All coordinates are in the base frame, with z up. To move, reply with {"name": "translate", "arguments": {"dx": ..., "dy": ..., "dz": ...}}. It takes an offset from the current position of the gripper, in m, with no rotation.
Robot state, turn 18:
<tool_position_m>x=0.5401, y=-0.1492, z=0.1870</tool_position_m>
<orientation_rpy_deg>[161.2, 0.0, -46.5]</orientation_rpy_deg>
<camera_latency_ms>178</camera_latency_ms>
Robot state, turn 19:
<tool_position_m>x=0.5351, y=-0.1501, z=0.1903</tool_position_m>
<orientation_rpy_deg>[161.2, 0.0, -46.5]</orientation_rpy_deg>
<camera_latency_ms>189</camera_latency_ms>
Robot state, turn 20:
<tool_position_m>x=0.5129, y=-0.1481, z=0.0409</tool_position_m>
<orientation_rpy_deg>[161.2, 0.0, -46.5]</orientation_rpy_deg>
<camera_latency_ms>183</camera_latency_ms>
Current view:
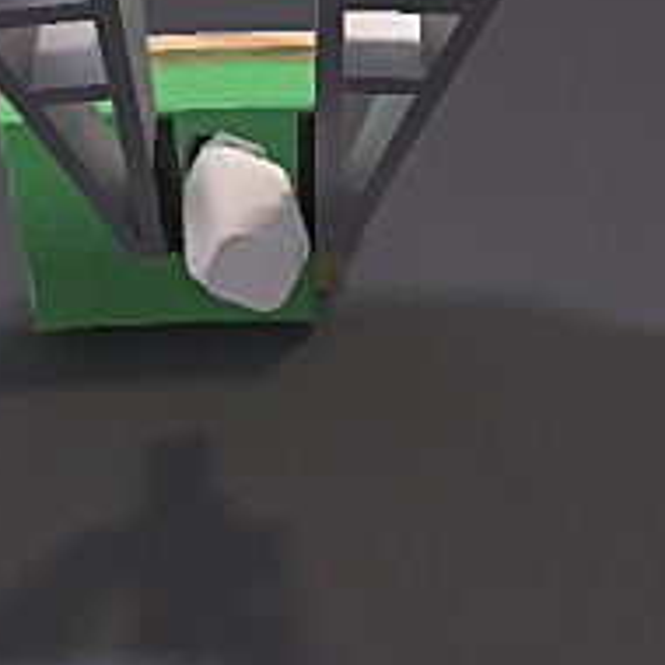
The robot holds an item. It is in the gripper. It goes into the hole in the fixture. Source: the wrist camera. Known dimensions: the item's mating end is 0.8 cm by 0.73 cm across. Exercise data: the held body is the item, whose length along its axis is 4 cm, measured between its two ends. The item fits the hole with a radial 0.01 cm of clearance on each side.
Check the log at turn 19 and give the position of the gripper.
x=0.5351, y=-0.1501, z=0.1903
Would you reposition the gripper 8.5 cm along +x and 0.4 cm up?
{"name": "translate", "arguments": {"dx": 0.0850, "dy": 0.0000, "dz": 0.0040}}
